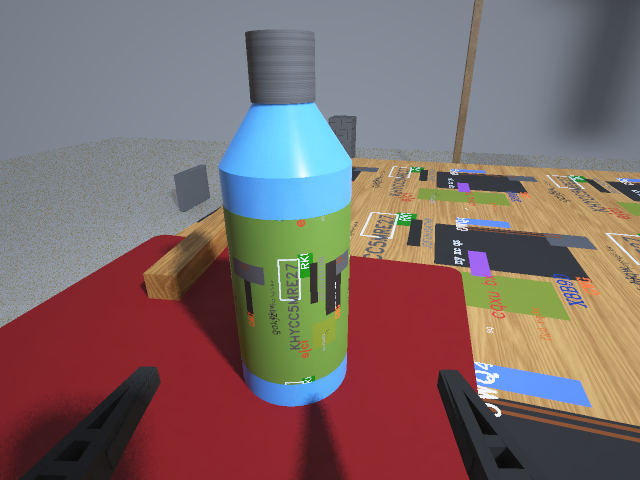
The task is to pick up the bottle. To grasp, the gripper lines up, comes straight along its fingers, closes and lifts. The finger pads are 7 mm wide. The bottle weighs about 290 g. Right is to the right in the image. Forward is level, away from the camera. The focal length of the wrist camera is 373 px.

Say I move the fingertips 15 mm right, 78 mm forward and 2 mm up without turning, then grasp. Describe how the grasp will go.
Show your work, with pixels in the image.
Open fingertips: (248, 256) and (423, 257)
Their height above the table: 74 mm
Way in: a finger hits the bottle at (240, 280).
Answer: A finger hits the bottle on the way in.
